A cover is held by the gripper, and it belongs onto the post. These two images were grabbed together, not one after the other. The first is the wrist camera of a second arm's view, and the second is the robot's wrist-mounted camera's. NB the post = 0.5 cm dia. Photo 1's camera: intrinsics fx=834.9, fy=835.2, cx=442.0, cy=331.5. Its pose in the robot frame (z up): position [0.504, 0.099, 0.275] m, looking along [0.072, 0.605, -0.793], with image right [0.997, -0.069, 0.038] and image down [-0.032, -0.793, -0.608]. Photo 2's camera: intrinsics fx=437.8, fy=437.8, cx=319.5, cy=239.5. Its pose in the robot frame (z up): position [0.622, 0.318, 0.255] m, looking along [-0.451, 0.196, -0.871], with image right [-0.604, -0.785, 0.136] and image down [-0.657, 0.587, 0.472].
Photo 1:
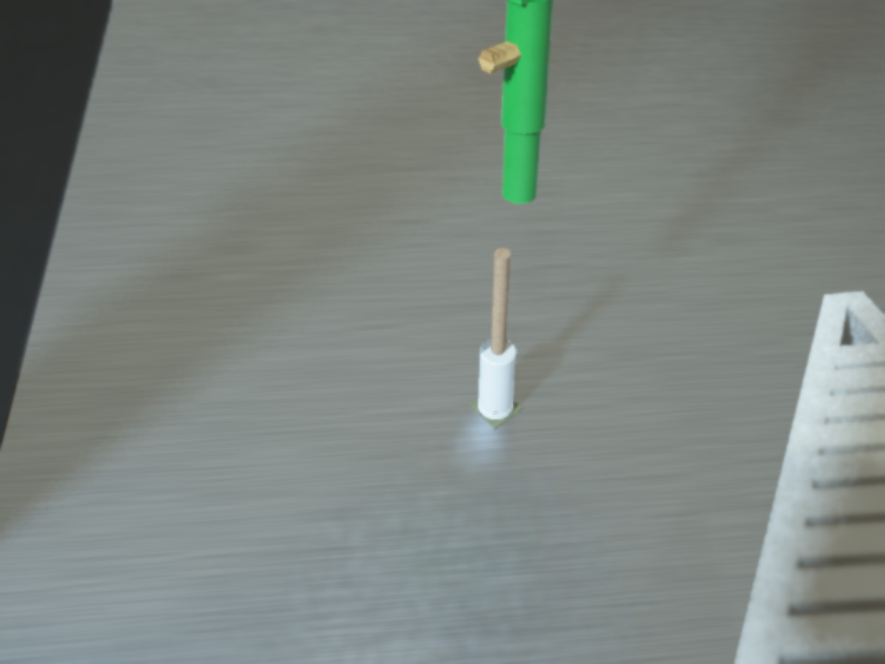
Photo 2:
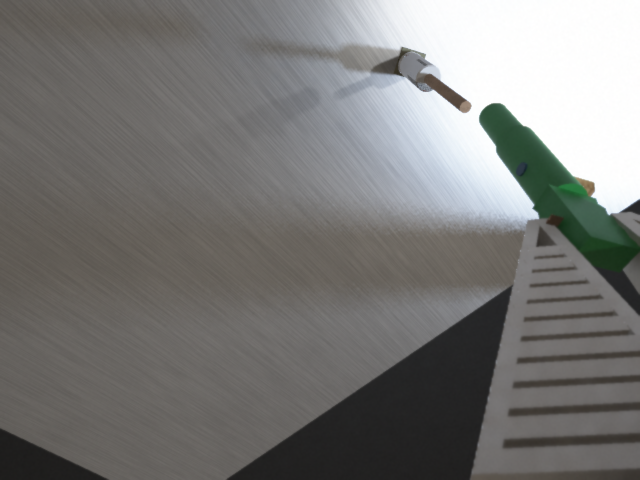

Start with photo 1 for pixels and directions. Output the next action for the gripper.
Swing the cover's rear end 8 degrees nearer to the camera, pivoting on its leading end. Shift the cover 4.1 mm to the left and 1.3 mm further from the camera. Then slide it straight on.
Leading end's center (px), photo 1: (519,195)
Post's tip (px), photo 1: (502,253)
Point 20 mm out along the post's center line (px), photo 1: (504,203)
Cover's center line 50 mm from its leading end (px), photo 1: (528,22)
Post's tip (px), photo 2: (465,107)
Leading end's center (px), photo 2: (492,116)
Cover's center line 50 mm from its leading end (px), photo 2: (552,189)
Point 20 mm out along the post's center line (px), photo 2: (487,123)
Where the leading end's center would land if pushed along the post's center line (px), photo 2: (465,96)
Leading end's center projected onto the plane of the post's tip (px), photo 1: (515,256)
